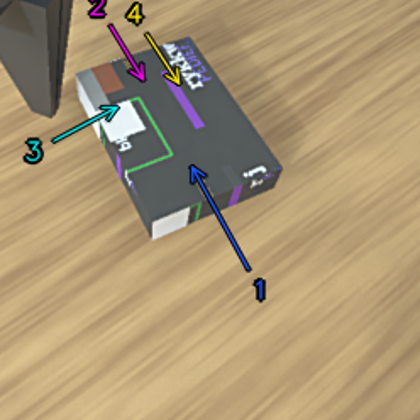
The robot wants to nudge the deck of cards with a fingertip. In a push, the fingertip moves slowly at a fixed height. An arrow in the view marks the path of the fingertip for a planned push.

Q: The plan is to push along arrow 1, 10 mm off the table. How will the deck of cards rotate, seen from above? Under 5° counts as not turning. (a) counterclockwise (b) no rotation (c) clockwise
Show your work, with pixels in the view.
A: The push goes from (248, 269) to (192, 167).
In the view, it goes mostly up.
The center of mass is at (172, 129).
The push's line passes through the center of mass.
Pushing up, through the center of mass, slides it with almost no turn.
Answer: b
